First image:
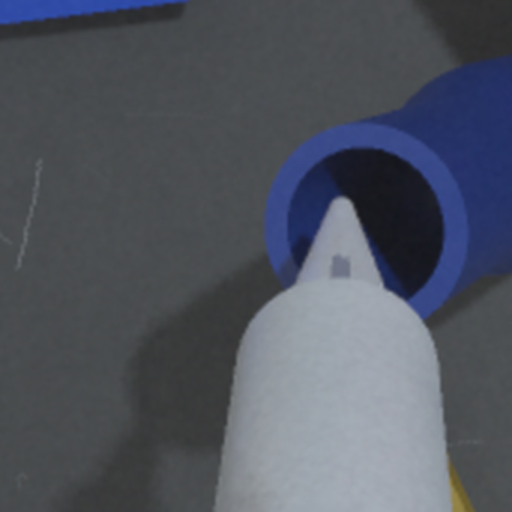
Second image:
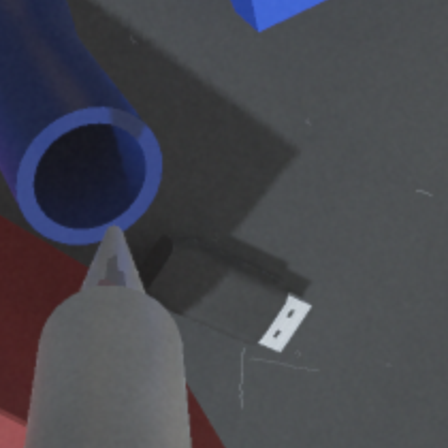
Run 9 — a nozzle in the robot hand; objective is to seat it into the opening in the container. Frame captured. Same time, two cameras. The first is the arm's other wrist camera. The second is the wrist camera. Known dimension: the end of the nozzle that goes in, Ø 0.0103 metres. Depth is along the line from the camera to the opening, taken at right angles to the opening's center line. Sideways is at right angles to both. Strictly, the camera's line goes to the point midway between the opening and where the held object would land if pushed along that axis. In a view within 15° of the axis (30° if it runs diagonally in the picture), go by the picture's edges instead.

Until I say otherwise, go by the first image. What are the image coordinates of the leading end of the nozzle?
(341, 209)
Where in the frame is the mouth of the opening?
(364, 228)
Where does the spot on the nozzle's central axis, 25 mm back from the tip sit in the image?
(338, 329)
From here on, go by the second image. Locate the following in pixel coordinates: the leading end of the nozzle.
(114, 233)
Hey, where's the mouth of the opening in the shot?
(90, 176)
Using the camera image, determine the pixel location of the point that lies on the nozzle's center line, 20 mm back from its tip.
(112, 301)
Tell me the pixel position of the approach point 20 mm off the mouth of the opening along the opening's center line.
(141, 256)
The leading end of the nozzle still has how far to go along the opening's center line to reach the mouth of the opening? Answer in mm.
9.4 mm
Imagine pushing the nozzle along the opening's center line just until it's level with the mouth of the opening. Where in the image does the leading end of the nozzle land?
(91, 197)
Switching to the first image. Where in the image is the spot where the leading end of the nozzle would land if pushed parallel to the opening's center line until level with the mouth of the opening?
(370, 196)
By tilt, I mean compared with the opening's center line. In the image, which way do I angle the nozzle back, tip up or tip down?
Tip down
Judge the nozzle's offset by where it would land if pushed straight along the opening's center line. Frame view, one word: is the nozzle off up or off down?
up
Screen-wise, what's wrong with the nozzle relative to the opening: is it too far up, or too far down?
It's too far up on the screen.
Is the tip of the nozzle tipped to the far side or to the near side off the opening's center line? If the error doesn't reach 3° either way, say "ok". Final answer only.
Far side
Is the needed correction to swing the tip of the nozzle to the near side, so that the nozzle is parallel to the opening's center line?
Yes
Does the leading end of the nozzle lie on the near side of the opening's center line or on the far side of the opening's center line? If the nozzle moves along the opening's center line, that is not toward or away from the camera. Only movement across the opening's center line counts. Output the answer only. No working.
Near side
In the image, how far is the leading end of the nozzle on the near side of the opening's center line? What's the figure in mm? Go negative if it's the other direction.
+1.8
